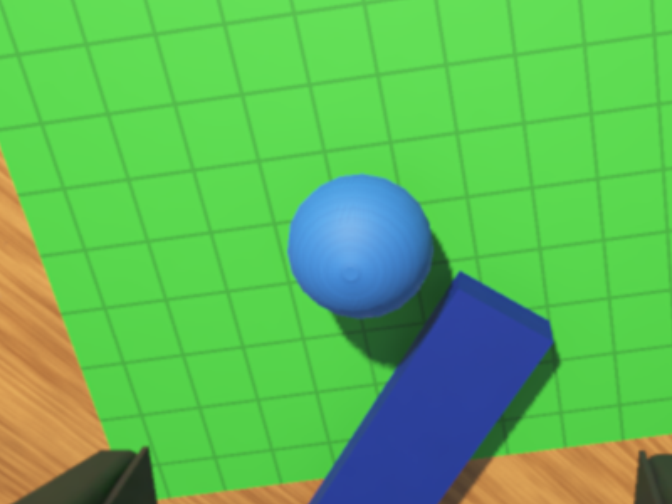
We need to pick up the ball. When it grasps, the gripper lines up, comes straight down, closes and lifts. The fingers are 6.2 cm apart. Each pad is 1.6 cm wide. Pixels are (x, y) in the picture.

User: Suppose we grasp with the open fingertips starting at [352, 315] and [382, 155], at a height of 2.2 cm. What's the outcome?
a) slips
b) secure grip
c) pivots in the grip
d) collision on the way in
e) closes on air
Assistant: b
